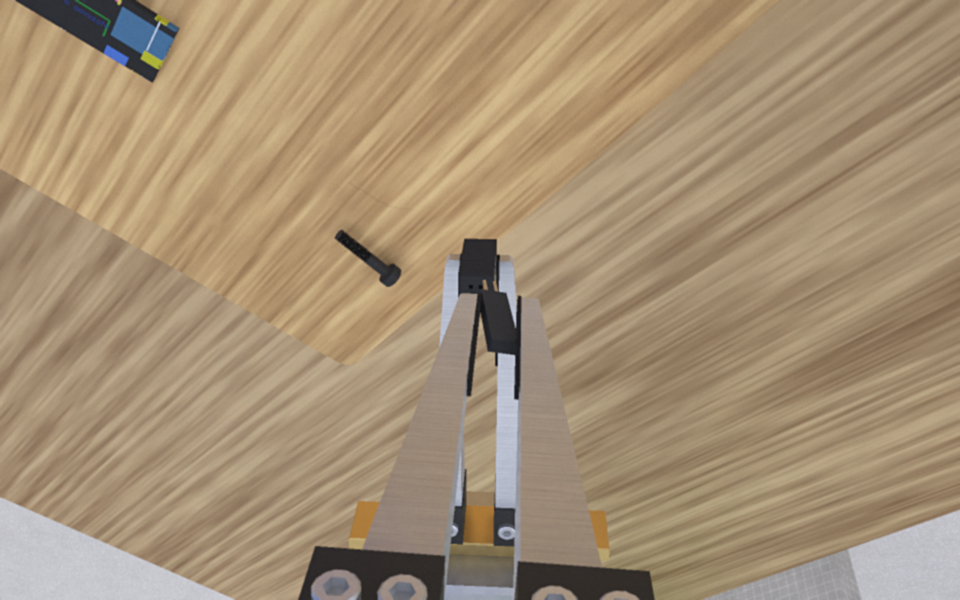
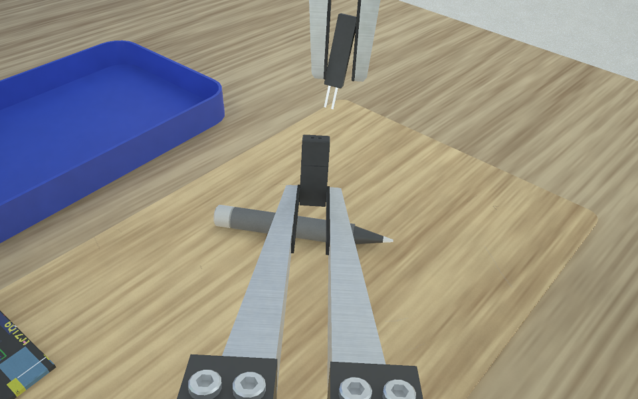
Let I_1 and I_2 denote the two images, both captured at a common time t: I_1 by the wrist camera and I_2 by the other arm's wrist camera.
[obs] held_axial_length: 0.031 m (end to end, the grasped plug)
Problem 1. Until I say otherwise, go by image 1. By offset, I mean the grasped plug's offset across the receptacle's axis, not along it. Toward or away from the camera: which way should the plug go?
Away from the camera
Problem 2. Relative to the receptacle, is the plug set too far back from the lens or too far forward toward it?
Too far forward toward the lens, 6 mm.
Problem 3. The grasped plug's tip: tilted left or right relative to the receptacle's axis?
Left
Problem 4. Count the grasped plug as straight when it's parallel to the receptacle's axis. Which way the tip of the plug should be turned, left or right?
It should be turned to the right.
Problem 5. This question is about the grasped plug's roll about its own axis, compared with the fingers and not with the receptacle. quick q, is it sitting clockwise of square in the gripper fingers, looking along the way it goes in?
yes
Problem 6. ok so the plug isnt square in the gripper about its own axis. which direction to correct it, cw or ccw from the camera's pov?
ccw
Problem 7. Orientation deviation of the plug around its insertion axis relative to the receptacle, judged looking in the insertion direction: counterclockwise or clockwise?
clockwise
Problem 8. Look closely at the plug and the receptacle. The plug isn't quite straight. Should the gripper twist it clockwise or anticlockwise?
anticlockwise
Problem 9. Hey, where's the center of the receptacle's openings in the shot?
[475, 287]
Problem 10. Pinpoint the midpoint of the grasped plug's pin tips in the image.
[488, 282]
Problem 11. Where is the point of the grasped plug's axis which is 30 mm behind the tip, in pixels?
[503, 345]
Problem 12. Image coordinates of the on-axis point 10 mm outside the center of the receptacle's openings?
[473, 305]
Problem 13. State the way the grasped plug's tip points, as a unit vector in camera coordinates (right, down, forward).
[-0.09, -0.47, 0.88]
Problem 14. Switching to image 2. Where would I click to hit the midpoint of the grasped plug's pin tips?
[328, 107]
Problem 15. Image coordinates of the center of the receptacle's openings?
[316, 137]
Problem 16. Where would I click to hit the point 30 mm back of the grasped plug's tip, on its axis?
[348, 17]
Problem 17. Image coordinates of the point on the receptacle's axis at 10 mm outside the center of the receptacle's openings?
[317, 108]
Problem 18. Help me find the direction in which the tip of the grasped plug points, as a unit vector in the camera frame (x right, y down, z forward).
[-0.20, 0.89, 0.41]
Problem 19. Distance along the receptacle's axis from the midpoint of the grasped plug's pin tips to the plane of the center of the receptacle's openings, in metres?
0.009 m
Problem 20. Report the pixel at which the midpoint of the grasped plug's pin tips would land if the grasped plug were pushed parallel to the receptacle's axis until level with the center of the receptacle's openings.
[327, 133]
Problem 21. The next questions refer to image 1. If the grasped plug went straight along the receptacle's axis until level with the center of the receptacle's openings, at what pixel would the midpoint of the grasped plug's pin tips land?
[490, 266]
